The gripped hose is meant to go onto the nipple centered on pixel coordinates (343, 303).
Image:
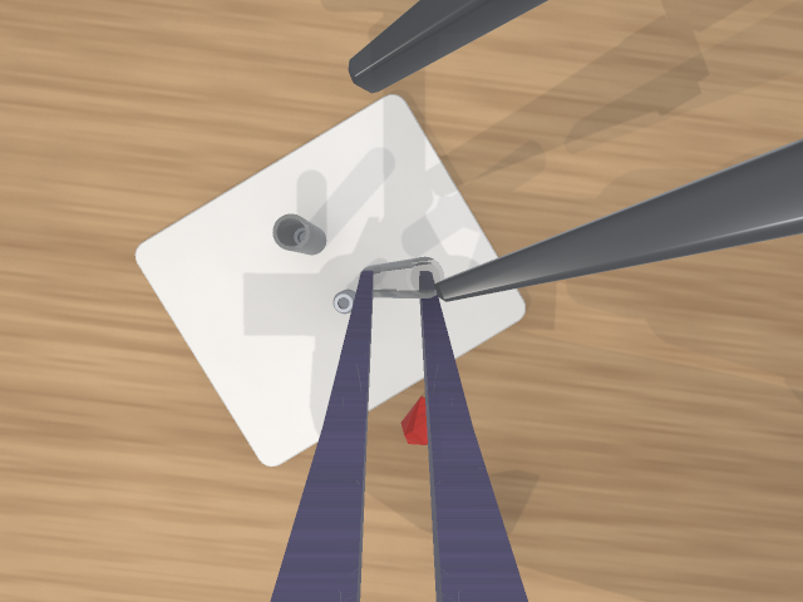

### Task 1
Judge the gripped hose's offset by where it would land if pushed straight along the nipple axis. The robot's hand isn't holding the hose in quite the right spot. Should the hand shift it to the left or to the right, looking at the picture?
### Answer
It should shift it to the left.
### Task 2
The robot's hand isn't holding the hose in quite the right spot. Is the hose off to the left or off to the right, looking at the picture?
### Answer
It's off to the right.
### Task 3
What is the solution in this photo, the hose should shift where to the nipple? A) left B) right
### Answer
A
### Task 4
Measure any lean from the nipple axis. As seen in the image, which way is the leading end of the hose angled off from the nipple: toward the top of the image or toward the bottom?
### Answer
bottom
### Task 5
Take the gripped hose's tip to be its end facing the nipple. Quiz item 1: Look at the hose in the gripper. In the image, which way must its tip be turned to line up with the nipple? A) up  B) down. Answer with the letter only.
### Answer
A
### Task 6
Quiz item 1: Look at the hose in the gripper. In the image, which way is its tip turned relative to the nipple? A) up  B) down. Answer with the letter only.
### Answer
B
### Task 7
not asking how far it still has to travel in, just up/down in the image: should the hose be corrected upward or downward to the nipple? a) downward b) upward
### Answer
a
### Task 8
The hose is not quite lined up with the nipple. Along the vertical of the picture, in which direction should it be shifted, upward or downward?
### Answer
Downward
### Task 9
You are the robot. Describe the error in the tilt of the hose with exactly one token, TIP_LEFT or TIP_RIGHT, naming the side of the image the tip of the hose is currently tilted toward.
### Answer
TIP_LEFT
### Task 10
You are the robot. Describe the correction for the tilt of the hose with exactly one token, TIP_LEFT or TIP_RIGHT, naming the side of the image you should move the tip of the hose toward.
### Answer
TIP_RIGHT
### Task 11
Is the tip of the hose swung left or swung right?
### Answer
It's swung left.
